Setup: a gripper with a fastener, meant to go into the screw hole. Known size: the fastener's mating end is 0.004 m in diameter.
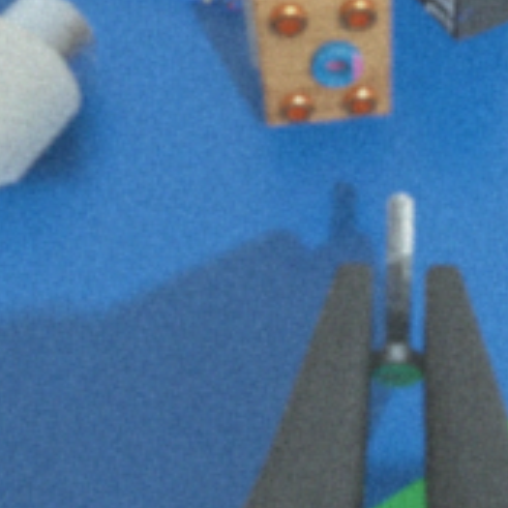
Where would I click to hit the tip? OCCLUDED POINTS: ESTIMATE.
[400, 202]
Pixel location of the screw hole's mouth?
[337, 70]
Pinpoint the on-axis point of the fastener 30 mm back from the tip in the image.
[397, 373]
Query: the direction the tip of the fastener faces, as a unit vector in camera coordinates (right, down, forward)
[0.00, -0.81, 0.59]
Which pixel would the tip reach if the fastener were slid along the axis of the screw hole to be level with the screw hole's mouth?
[373, 70]
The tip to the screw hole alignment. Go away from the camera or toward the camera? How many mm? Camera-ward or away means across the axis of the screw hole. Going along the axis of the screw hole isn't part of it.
Toward, 1.4 mm
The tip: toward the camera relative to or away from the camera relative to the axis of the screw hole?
Away
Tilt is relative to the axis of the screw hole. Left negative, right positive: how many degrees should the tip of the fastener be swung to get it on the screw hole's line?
-10°
